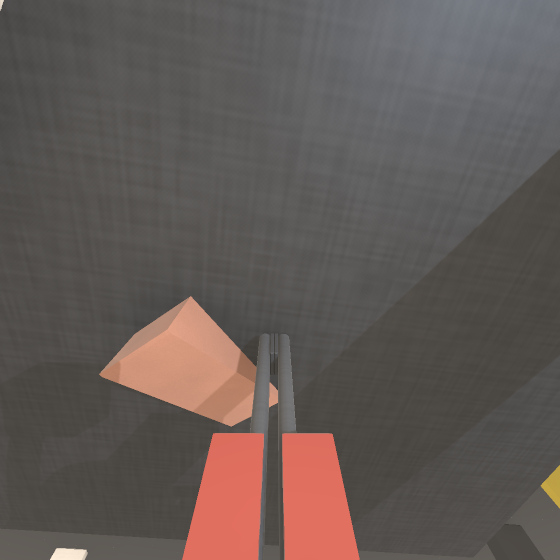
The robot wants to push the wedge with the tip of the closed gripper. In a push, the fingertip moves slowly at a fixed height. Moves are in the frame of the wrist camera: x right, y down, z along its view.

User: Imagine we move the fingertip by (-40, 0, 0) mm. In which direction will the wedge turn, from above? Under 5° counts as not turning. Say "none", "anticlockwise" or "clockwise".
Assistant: anticlockwise

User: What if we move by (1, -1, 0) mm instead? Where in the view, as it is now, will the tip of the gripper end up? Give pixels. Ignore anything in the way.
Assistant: (275, 342)
